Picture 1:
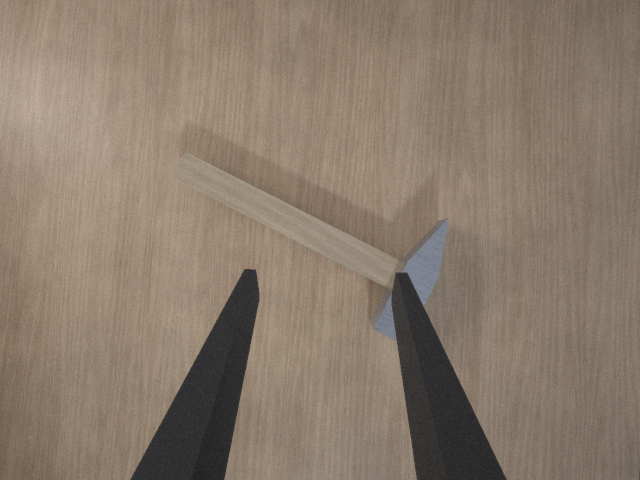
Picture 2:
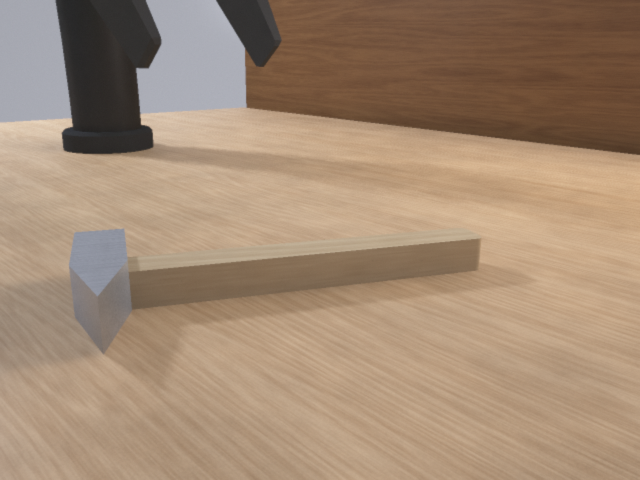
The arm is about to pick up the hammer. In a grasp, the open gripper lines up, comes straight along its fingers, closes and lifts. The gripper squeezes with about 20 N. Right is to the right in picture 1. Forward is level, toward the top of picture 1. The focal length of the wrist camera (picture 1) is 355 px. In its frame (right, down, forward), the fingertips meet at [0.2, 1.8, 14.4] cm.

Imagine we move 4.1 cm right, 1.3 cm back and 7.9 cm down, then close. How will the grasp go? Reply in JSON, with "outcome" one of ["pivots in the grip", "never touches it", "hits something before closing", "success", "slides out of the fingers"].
{"outcome": "success"}

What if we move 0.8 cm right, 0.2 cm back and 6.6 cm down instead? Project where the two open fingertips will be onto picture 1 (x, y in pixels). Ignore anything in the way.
[293, 276] and [386, 278]

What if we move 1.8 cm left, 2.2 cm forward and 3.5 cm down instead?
[237, 232] and [345, 234]
